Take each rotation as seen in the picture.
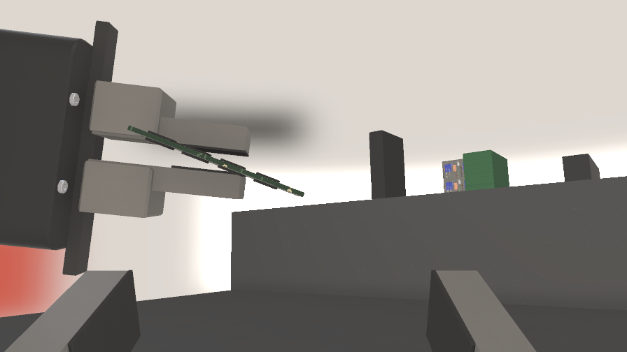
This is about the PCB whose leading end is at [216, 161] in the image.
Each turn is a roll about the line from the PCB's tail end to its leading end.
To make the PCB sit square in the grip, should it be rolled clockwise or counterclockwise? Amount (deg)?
Counterclockwise, 15°
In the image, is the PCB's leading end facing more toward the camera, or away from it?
Toward
